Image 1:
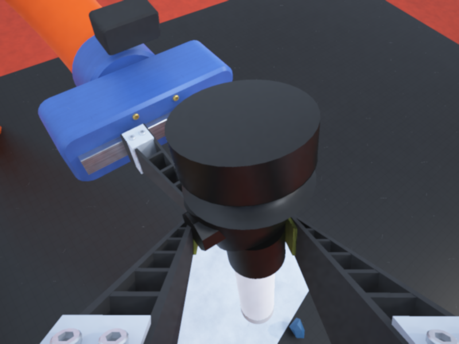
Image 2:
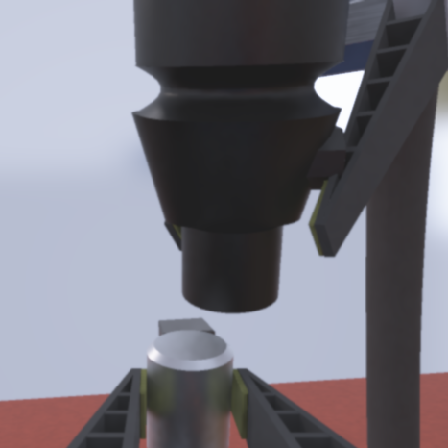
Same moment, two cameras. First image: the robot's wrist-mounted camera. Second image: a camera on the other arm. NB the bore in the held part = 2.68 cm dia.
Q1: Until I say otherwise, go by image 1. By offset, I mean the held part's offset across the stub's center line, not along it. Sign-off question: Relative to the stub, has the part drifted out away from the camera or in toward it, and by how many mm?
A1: In toward the camera, 26.0 mm

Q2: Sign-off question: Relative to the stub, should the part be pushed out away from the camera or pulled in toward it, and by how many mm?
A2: Out away from the camera, 26.0 mm

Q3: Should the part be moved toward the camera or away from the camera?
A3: away from the camera

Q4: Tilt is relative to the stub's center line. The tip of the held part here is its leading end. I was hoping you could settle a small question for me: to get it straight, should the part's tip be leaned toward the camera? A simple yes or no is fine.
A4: No

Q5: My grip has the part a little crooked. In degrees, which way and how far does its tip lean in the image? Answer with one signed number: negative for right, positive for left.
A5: -1.8°

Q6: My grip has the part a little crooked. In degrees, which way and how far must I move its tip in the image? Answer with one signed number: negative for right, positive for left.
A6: 1.8°

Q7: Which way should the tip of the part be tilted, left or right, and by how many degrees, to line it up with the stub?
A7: Left, 1.8 degrees

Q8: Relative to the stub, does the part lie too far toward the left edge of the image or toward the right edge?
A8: It lies too far toward the right edge.
